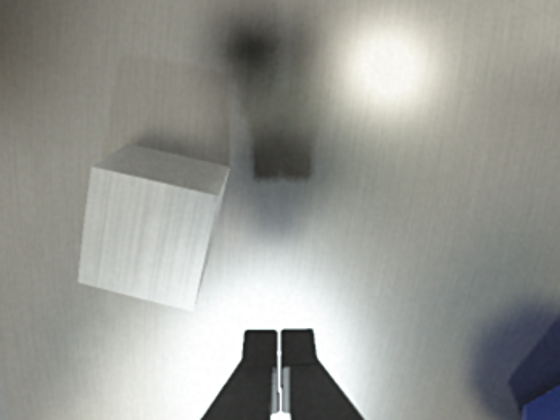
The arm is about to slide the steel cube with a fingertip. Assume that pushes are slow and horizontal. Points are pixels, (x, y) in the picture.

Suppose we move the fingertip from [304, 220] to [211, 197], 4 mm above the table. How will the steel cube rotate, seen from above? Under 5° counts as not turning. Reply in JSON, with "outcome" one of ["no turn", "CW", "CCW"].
{"outcome": "CCW"}
